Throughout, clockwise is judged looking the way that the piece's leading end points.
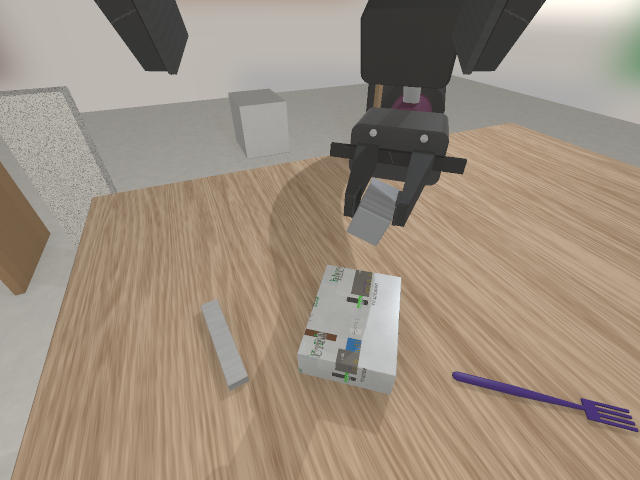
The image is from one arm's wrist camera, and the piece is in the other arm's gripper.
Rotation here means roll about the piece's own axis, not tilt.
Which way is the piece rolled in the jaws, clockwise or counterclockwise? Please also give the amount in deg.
counterclockwise, 18 deg
